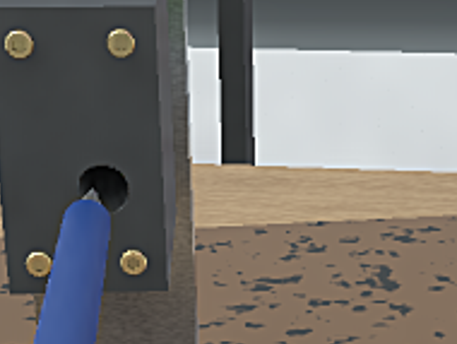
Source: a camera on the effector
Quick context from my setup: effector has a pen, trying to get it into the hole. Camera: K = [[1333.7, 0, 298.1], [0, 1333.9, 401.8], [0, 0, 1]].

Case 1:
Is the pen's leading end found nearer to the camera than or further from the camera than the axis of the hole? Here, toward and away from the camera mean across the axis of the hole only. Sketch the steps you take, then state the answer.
Leading end at (92, 191), hole at (103, 190)
Gap along the axis ≈ 0.2 mm
Pushed straight in, it lands at (93, 190)
Its miss has a component of 3.6 px further from the camera
Scale that way ≈ 5.89 px/mm
Offset = 3.6 / 5.89 = 0.6 mm
Final answer: Further
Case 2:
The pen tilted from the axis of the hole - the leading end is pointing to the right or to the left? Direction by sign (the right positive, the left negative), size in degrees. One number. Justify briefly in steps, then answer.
Leading end at (92, 191)
50 mm back along its center line: (72, 301)
If it were straight, that would be at (58, 302)
The difference has a component of 12.8 px to the right
At about 7.88 px/mm, that's 12.8 / 7.88 = 1.6 mm
Its tail end leans asin(1.6 / 50) = 2° that way, so its leading end points to the left
Final answer: -2
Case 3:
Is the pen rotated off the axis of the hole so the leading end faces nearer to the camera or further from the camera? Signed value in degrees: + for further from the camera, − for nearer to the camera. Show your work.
If it were straight, the pen would be seen about 17° from end-on
It's seen about 17° from end-on
Its tail end leans 17 - 17 = 0°
Final answer: 0
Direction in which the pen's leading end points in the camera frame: [-0.09, -0.43, 0.90]
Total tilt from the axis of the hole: 2°
